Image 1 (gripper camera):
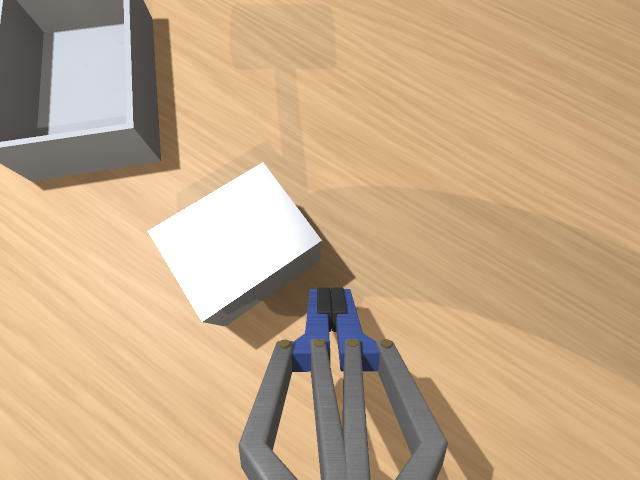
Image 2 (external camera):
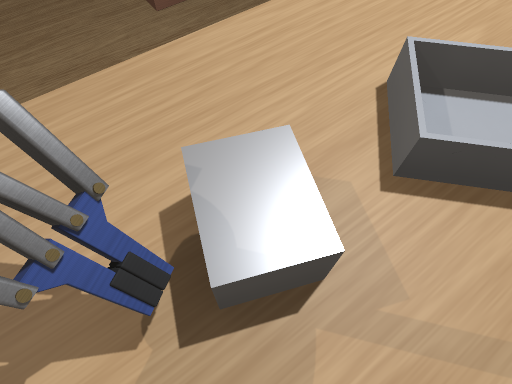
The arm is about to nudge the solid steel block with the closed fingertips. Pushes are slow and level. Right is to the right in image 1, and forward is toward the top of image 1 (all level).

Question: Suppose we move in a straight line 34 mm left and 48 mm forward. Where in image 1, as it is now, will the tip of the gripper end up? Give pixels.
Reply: [274, 219]

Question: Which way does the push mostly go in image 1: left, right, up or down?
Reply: up

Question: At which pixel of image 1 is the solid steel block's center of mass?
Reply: [243, 247]

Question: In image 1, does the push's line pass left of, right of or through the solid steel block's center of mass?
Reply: Right of it

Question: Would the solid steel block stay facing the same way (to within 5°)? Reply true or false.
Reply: false

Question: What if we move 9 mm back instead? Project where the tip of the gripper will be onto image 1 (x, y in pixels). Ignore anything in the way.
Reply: [330, 312]
